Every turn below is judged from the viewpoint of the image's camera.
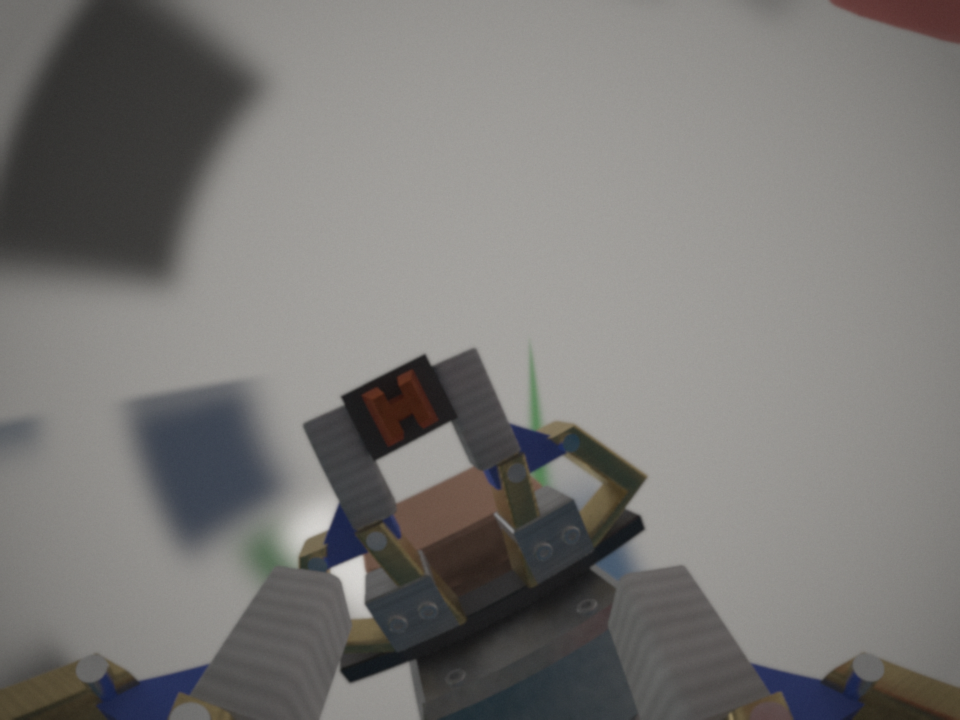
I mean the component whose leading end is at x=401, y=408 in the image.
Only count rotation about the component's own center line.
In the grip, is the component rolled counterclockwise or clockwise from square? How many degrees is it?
counterclockwise, 3°
